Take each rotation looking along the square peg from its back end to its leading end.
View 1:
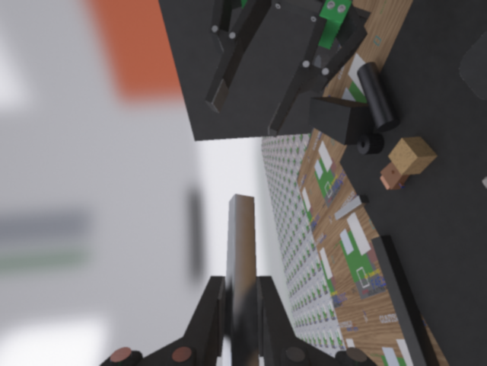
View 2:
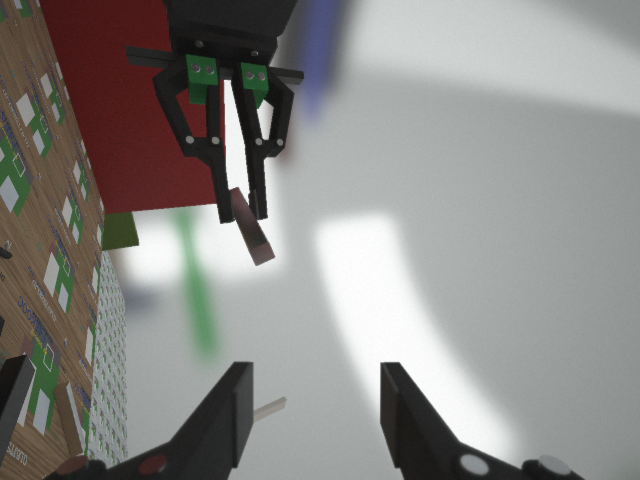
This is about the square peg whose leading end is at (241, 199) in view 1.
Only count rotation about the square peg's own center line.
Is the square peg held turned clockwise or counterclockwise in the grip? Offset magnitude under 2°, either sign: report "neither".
Clockwise
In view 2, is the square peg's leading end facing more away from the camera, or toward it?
Toward
